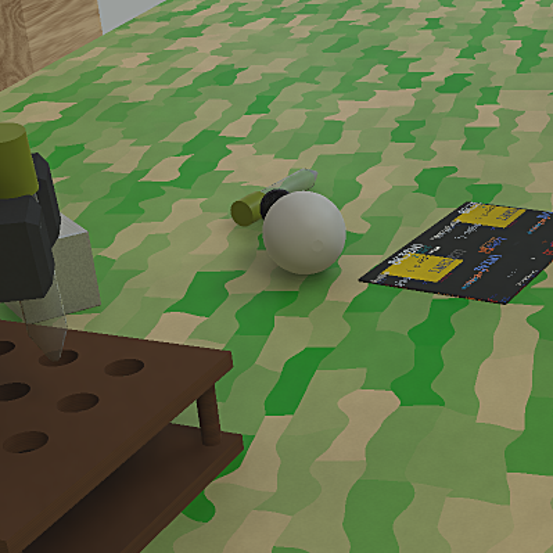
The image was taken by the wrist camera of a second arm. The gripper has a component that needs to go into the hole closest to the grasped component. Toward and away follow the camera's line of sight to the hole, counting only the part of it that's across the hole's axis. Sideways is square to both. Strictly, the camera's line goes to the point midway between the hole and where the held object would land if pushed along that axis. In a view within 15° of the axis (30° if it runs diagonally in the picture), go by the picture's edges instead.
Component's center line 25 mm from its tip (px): (30, 259)
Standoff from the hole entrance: 1.31 cm
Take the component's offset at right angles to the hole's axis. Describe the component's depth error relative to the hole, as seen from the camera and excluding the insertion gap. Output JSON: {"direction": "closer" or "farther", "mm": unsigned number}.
{"direction": "closer", "mm": 3.0}
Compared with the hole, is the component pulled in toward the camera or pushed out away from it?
Pulled in
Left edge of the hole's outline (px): (56, 406)
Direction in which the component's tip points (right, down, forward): [0.01, 0.81, 0.58]
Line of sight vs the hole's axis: 64 degrees
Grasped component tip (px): (54, 358)
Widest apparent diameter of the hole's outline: 44 px
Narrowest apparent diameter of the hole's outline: 18 px
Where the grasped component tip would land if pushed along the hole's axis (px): (65, 410)
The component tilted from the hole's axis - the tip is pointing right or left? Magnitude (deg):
Right, 2 degrees
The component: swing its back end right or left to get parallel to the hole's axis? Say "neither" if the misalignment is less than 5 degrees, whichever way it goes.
neither
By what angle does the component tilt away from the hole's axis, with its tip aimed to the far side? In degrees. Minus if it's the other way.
8
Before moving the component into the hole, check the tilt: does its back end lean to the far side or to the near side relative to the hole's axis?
Near side
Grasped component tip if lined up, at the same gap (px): (67, 351)
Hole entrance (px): (77, 402)
